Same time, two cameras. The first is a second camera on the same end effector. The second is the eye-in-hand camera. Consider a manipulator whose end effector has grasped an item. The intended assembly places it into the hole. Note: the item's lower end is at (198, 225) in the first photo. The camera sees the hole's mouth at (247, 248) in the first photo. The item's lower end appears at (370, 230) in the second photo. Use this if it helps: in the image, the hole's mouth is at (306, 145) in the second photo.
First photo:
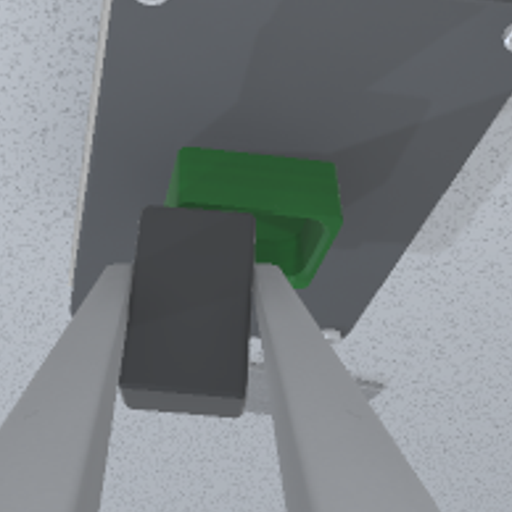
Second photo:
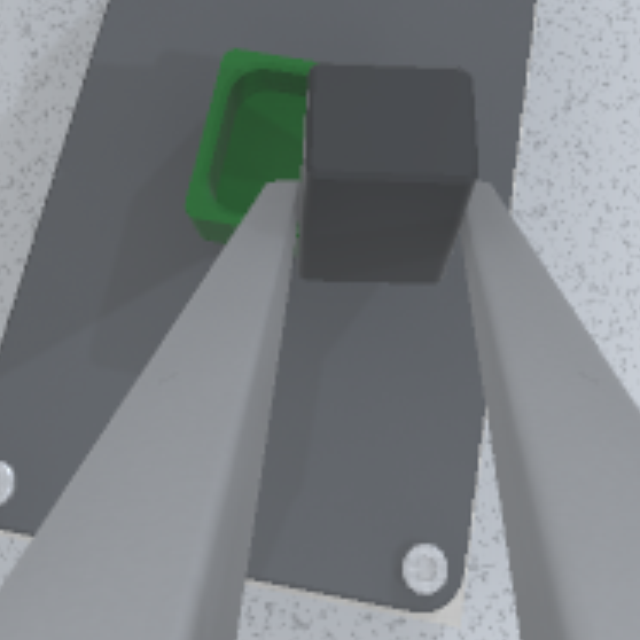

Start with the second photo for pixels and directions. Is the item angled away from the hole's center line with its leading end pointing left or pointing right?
Left
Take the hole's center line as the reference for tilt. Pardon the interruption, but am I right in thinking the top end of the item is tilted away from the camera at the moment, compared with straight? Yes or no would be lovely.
Yes
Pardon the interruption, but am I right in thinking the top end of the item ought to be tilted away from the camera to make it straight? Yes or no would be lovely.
No
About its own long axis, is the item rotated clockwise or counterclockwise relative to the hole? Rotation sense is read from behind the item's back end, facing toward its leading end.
Counterclockwise
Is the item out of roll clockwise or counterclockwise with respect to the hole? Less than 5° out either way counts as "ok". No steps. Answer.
Counterclockwise
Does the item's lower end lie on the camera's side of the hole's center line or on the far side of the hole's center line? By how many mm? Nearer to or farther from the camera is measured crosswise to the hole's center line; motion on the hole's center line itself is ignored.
Camera's side, 14.9 mm
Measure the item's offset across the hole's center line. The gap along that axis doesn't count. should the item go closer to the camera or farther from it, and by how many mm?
farther from the camera, 14.9 mm
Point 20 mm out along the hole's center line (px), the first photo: (252, 342)
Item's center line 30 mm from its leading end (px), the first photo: (183, 393)
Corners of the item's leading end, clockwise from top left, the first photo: (144, 204), (252, 213), (248, 245), (149, 237)
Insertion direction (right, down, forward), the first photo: [0.00, -0.76, 0.65]
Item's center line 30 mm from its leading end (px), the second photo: (391, 125)
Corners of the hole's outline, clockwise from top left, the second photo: (235, 61), (408, 90), (383, 235), (199, 203)
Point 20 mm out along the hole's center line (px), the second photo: (298, 97)
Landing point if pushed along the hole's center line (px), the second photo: (370, 237)
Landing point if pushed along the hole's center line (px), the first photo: (198, 208)
